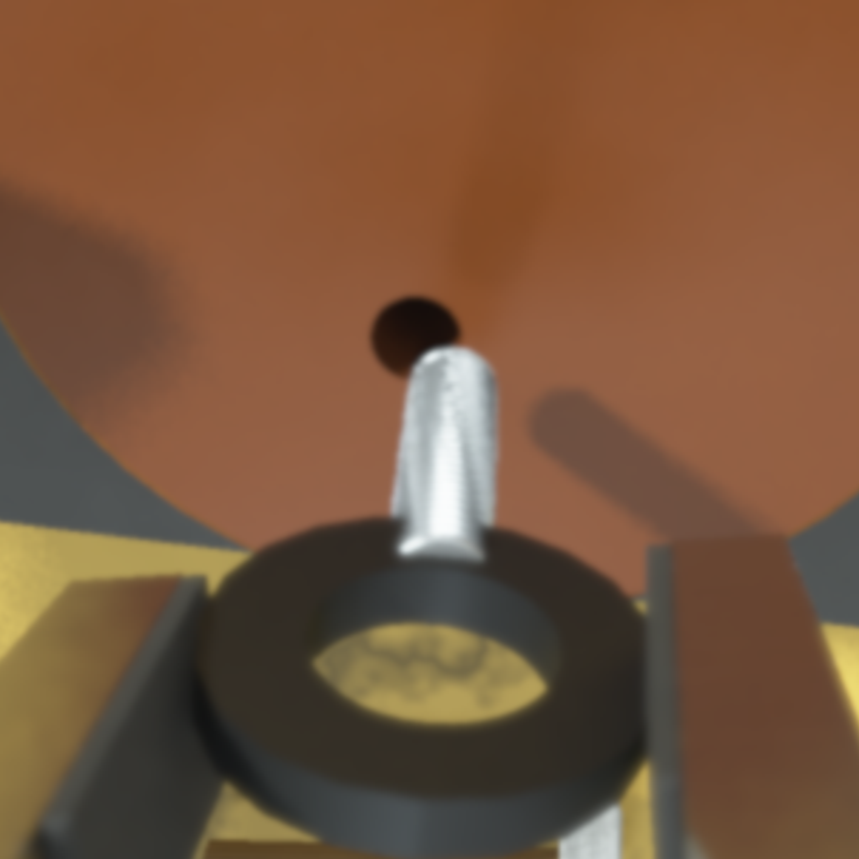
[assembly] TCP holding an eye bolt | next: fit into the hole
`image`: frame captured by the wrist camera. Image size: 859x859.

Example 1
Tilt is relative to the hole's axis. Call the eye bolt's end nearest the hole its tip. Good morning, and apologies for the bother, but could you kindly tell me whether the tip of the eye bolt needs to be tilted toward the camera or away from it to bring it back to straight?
Away
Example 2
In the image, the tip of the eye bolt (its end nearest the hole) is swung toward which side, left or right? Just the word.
left
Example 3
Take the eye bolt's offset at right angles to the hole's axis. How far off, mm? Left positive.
-3.3 mm
